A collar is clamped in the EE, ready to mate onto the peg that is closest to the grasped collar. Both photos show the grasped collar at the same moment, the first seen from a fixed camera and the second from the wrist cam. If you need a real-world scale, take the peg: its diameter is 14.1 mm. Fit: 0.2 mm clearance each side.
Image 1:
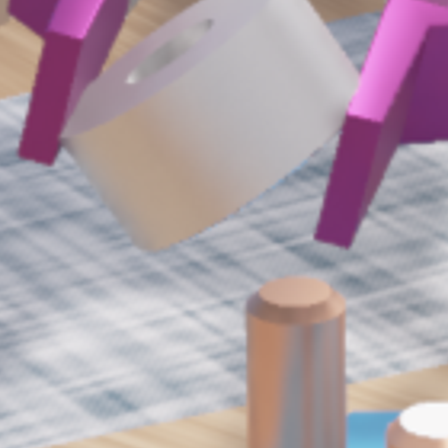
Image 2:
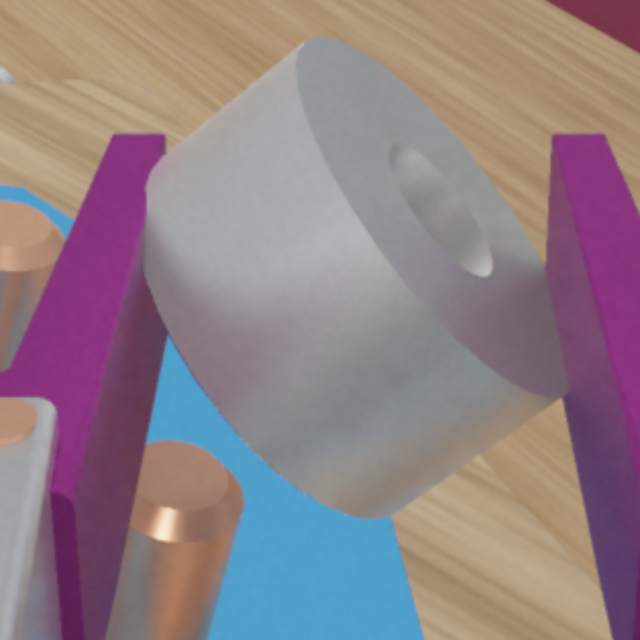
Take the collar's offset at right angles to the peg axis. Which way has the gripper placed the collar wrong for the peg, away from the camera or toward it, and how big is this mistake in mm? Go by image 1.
Away from the camera, 1.0 mm.
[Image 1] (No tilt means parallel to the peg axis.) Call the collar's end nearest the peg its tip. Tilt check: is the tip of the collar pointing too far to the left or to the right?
right
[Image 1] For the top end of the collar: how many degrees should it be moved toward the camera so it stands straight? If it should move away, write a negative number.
+7°
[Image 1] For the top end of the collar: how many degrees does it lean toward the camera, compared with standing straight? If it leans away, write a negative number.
-7°
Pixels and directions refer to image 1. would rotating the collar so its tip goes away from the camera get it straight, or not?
yes
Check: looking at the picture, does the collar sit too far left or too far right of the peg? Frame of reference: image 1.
Too far left
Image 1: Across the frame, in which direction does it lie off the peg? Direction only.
left
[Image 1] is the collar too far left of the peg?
yes
